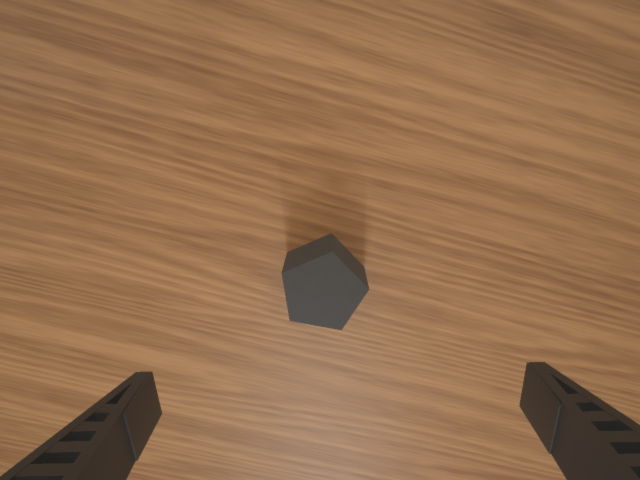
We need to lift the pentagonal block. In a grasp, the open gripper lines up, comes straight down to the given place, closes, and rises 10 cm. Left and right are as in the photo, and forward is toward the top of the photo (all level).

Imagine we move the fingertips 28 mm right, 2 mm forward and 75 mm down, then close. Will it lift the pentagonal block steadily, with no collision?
Yes

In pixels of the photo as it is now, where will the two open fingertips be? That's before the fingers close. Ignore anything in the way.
(278, 279) and (507, 271)

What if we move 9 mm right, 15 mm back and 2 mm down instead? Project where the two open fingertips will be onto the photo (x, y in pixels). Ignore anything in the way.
(193, 426) and (539, 420)
